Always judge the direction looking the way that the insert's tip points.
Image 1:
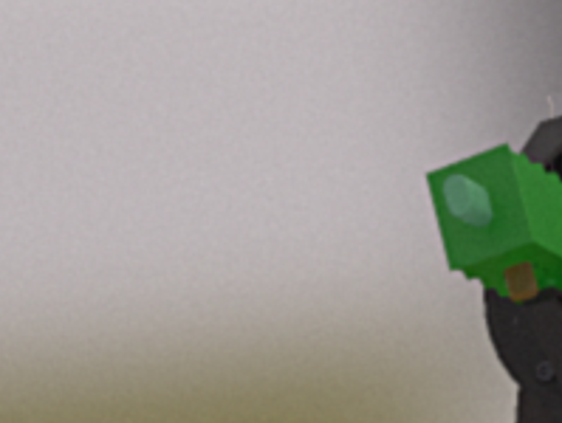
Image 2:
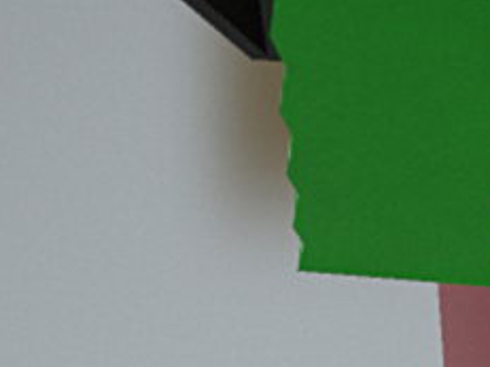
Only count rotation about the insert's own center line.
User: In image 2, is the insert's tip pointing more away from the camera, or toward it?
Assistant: Away
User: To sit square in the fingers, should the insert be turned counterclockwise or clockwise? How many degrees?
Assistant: 5.7° counterclockwise
